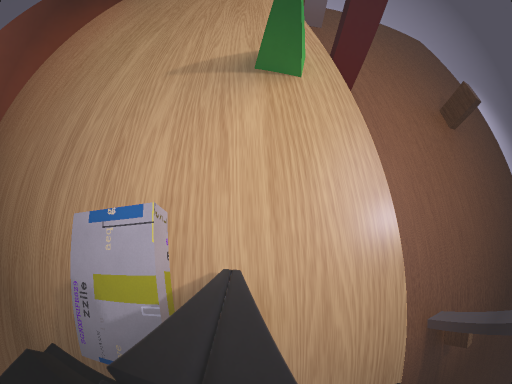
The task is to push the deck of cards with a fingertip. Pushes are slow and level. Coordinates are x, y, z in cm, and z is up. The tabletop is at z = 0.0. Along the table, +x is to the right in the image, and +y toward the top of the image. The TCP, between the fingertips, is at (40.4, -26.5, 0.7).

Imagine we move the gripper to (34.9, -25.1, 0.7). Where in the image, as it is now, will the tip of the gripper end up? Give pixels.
(139, 238)

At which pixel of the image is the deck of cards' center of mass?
(116, 289)

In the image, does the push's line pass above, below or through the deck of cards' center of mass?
Above it

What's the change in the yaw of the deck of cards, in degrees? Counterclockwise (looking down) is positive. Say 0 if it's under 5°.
24

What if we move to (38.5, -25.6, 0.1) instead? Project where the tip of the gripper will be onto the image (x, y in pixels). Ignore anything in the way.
(199, 254)

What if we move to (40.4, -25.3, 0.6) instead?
(232, 248)
